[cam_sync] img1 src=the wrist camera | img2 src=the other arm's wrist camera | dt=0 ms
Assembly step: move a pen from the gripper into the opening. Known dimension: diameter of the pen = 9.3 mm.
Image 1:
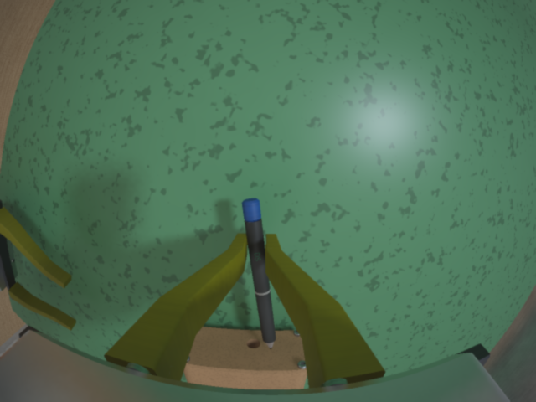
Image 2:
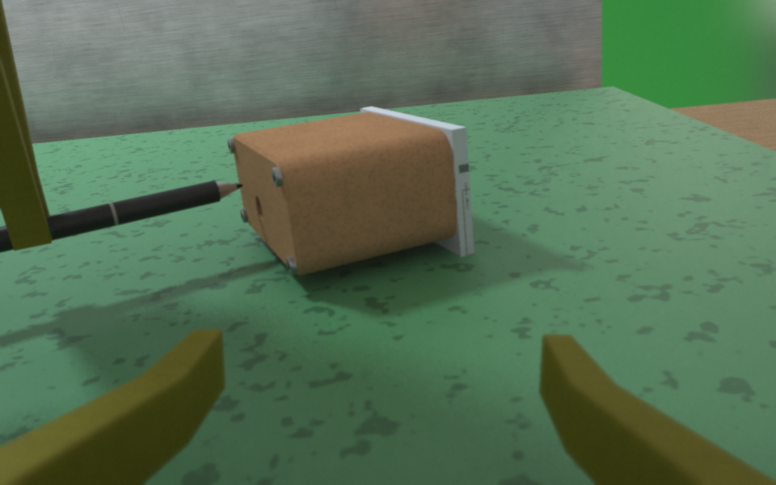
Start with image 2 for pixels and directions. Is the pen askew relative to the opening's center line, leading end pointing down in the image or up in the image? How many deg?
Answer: up, 2°
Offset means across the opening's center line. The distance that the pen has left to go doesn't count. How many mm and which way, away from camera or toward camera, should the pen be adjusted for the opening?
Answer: 10 mm toward the camera.
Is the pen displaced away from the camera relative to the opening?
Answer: Yes
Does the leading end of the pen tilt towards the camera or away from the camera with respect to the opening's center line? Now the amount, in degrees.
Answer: away, 7°
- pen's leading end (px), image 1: [270, 349]
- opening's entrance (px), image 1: [253, 343]
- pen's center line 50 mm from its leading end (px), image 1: [263, 294]
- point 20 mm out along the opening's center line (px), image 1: [253, 325]
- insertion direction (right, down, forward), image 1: [0.00, 0.98, 0.22]
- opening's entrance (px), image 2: [259, 207]
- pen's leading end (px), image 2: [242, 185]
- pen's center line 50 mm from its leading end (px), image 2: [122, 212]
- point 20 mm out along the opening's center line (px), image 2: [211, 217]
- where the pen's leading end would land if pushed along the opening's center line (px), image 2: [249, 183]
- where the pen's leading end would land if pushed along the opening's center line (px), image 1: [270, 351]
